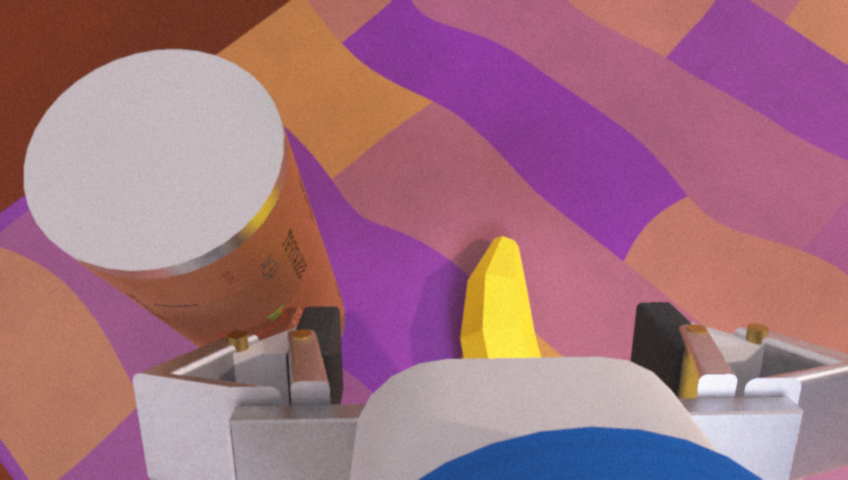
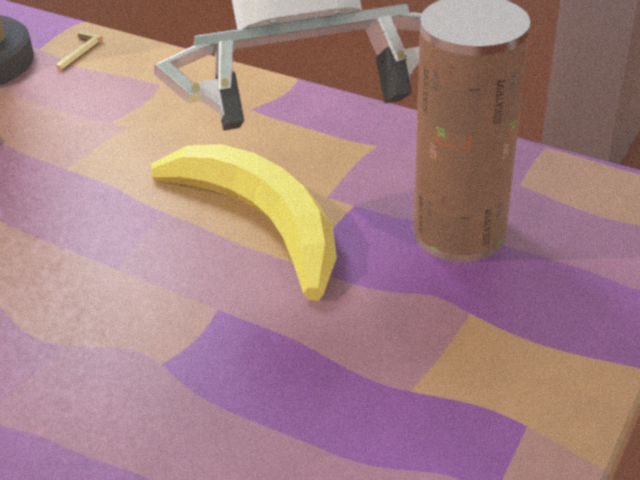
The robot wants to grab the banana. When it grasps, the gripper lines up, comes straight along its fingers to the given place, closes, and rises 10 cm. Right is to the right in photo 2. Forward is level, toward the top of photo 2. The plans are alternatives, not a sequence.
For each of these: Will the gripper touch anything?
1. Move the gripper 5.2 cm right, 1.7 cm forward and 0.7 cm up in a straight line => Yes
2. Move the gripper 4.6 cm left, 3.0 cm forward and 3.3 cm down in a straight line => No
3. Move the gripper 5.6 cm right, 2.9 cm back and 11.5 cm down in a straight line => Yes
